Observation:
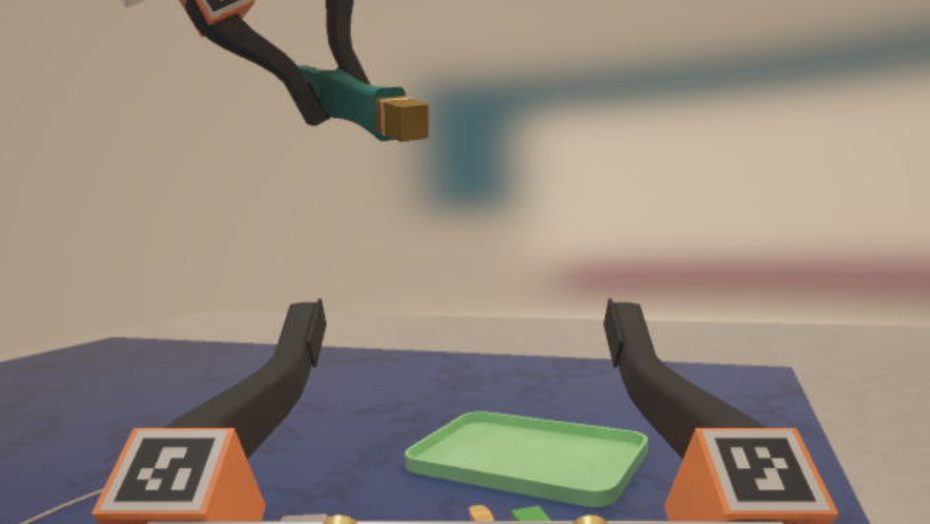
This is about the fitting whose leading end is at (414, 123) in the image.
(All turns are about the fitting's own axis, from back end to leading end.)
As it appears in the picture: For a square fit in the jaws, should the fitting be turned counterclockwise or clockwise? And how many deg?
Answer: Counterclockwise, 20.9°
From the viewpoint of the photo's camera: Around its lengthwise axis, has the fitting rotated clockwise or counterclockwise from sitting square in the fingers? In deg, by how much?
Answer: Clockwise, 20.9°
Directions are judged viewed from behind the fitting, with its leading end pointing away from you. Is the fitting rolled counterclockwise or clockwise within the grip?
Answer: Counterclockwise
